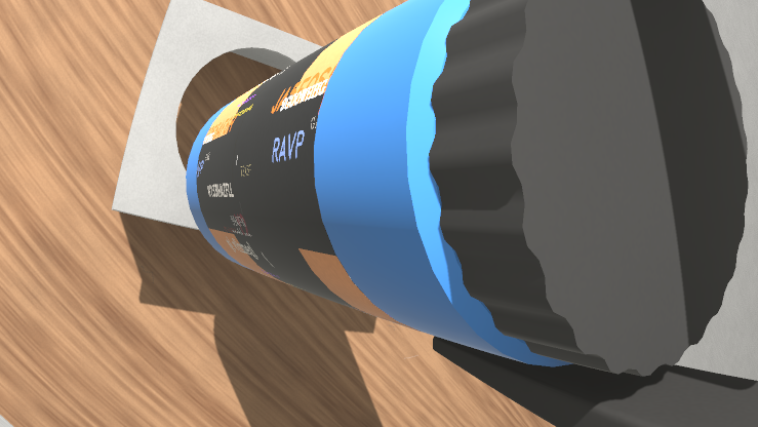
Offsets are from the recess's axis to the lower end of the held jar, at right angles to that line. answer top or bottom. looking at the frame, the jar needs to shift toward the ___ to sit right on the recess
top
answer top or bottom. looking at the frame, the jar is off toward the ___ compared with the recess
bottom
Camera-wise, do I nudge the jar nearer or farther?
farther
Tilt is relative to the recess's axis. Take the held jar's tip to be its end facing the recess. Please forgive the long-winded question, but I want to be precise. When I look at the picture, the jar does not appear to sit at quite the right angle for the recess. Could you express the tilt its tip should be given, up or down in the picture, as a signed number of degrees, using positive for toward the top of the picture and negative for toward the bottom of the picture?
+3°
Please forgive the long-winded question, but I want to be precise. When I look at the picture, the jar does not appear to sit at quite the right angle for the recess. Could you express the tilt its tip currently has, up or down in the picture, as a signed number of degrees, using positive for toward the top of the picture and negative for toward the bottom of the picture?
-3°
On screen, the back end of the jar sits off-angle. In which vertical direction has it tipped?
Up
